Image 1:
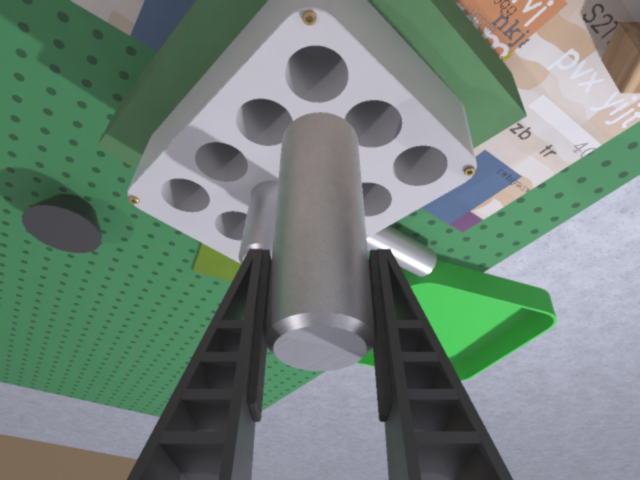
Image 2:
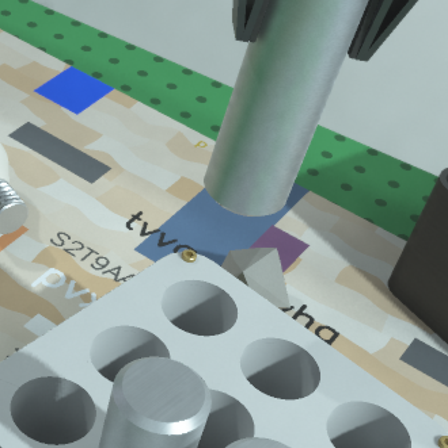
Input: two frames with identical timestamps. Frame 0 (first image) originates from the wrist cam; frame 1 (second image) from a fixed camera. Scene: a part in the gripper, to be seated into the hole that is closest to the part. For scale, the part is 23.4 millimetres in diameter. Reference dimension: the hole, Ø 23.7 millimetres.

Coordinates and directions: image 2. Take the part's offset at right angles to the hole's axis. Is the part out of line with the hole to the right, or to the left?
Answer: right
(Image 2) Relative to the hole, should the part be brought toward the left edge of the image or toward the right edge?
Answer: It should be brought toward the left edge.
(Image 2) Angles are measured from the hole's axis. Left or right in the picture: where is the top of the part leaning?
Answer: Right
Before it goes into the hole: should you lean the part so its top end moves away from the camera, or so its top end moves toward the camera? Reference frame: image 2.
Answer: toward
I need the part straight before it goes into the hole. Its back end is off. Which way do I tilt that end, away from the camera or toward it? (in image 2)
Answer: Toward the camera.
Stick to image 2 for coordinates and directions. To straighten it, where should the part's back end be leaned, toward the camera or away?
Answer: It should be leaned toward the camera.
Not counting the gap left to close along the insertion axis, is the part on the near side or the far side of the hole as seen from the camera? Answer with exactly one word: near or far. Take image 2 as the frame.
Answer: far
